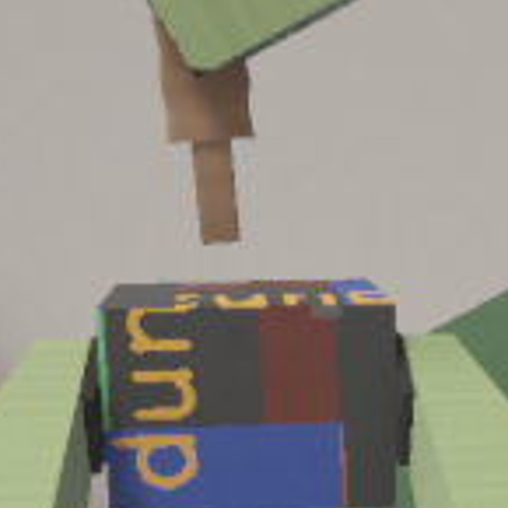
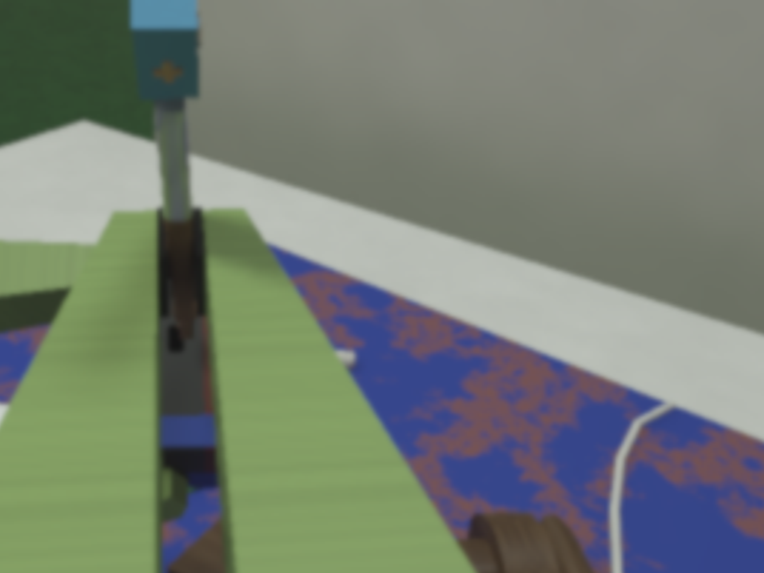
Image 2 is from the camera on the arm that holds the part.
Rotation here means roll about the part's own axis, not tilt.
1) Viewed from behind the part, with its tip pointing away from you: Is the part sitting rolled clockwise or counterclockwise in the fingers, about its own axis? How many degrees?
0°

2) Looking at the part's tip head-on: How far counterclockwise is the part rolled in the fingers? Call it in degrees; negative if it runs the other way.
0

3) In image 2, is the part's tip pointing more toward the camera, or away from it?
away
